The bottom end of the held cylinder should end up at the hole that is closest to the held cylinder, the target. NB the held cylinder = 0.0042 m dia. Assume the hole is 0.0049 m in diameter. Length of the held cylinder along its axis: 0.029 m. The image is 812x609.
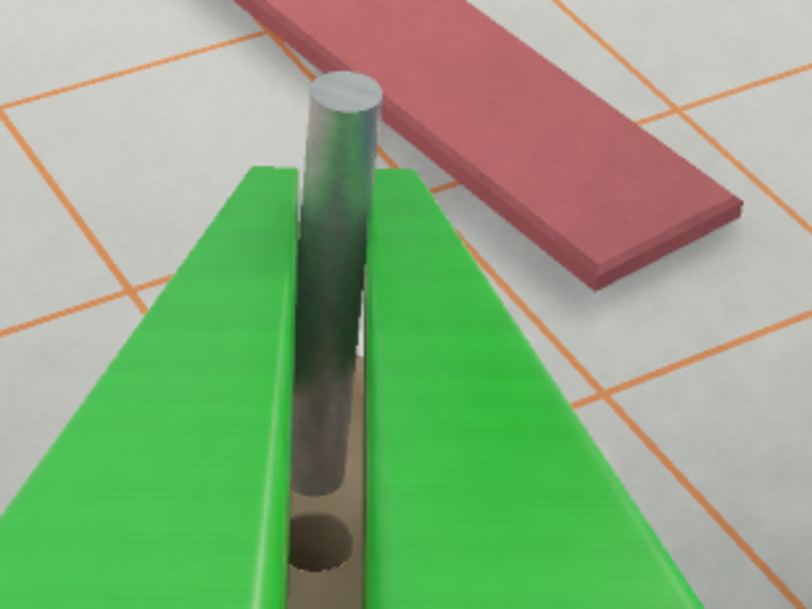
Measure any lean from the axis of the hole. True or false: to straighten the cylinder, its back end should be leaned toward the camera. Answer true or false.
true
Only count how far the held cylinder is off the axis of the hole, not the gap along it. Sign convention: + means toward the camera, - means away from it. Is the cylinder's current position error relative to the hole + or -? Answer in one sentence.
The error is -.
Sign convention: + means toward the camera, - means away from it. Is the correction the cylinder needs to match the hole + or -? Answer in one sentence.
The correction is +.
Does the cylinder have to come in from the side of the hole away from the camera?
Yes
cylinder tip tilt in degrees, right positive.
-2
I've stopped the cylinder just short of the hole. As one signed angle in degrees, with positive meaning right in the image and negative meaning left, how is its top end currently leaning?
2°
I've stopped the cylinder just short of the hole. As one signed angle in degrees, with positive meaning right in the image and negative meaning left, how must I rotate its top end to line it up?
-2°
